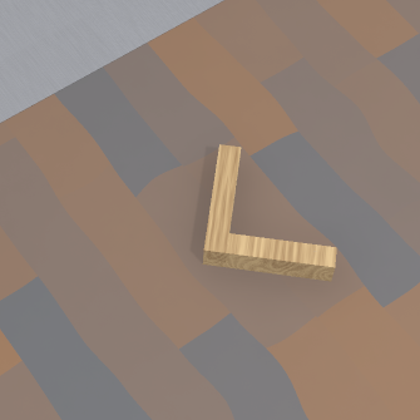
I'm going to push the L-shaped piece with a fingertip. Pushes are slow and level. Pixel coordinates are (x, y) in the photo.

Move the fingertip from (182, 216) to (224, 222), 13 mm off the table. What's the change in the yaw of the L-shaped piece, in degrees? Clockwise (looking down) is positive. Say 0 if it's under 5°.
0

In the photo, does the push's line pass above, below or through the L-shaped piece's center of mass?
Through it

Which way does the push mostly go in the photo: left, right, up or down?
right
